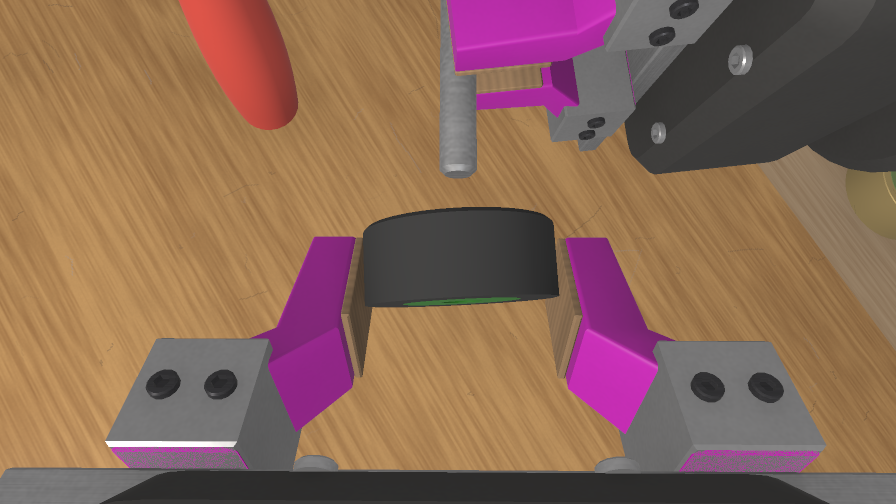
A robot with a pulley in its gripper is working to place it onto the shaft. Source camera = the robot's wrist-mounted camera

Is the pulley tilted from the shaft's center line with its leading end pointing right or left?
Left

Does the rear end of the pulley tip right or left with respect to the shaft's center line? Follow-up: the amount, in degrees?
Right, 3°

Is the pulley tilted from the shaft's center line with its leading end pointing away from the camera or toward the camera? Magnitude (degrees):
0°

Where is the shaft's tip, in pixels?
[458, 174]

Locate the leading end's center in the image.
[457, 227]

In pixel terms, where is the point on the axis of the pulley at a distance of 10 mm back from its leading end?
[460, 277]

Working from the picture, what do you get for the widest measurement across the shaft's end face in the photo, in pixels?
27 px

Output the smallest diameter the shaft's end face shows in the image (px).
8 px

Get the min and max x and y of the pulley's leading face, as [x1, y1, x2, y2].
[363, 205, 552, 242]

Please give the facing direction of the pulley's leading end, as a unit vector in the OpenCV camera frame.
[-0.05, -0.99, 0.14]

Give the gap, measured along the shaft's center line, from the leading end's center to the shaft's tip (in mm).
10.8 mm

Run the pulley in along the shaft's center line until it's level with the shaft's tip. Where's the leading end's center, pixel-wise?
[457, 174]

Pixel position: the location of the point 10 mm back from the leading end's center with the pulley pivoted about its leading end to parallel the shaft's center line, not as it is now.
[457, 277]

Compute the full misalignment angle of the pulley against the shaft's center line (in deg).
3°
